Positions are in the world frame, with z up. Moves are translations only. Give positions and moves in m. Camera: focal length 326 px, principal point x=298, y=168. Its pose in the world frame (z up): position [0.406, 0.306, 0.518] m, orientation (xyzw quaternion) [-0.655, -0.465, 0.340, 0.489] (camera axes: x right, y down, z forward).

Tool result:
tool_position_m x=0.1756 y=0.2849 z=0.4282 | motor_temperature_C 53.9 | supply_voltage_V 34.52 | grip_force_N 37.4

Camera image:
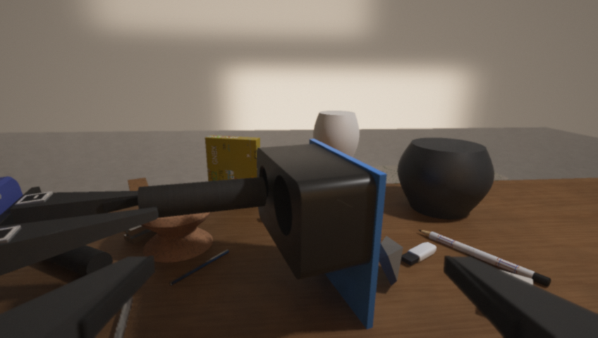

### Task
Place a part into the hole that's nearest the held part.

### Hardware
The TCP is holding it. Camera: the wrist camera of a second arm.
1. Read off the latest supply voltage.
34.52 V
